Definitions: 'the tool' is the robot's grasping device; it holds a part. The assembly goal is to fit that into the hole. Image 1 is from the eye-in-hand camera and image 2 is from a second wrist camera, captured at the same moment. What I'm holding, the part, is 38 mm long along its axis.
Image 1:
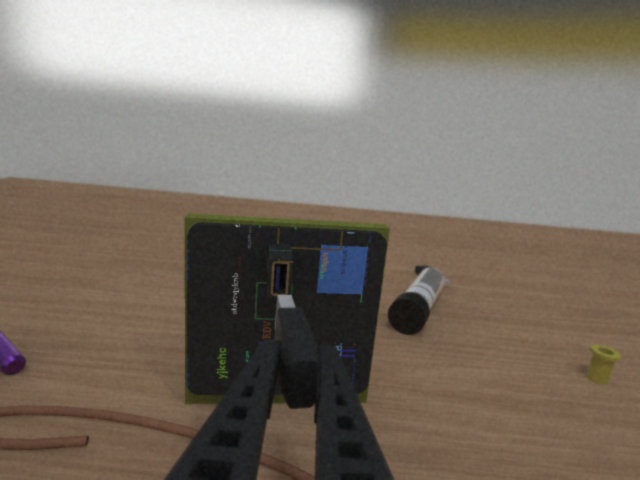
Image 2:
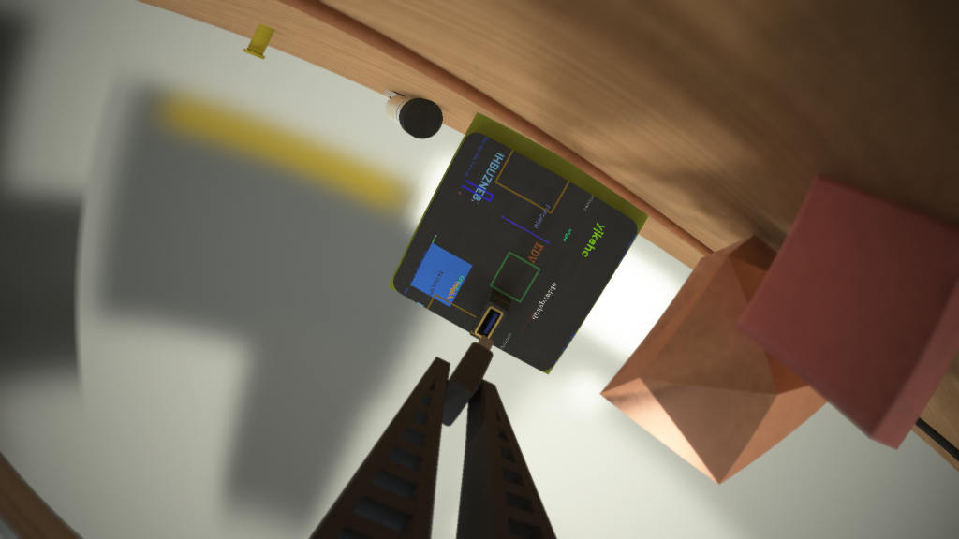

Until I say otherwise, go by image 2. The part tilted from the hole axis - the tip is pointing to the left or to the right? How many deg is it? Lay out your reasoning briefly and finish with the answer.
Tip at [480, 351]
30 mm back along its center line: [458, 391]
If it were straight, that would be at [466, 396]
The difference has a component of 9.4 px to the left
At about 3.71 px/mm, that's 9.4 / 3.71 = 2.5 mm
Its tail end leans asin(2.5 / 30) = 5° that way, so its tip points to the right
=> Right, 5°
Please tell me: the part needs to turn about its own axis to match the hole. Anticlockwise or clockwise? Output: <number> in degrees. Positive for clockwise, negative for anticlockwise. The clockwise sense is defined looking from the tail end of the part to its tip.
-1
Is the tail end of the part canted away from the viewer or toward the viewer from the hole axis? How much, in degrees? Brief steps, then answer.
If it were straight, the part would be seen about 25° from end-on
It's seen about 24° from end-on
Its tail end leans 25 - 24 = 1° toward the viewer, so its tip points away from the viewer
=> Toward, 1°
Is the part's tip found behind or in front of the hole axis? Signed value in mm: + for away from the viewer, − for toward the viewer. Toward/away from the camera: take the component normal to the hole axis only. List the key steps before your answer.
Image 2: tip at [480, 351], hole at [488, 323]
Image 1: tip at [282, 311], hole at [280, 278]
Let g be the gap along the axis, d the offset away from image 2's camera, and s the offset to the right in image 2
s ≈ 0.0 mm
In image 2 it looks 10.0 mm out along the axis: 0.36 g + 0.93 d = 10.0
In image 1 it looks 10.5 mm out along the axis: 0.37 g - 0.92 d + 0.08 s = 10.5
Solving: g = 28.1 mm, d = -0.1 mm
=> -0.1
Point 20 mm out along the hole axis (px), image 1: [282, 301]
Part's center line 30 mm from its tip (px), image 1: [298, 366]
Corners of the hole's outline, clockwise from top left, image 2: [490, 308], [501, 313], [486, 338], [476, 332]
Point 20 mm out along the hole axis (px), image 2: [482, 342]
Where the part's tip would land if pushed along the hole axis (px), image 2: [488, 323]
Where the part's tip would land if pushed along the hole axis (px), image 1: [280, 278]
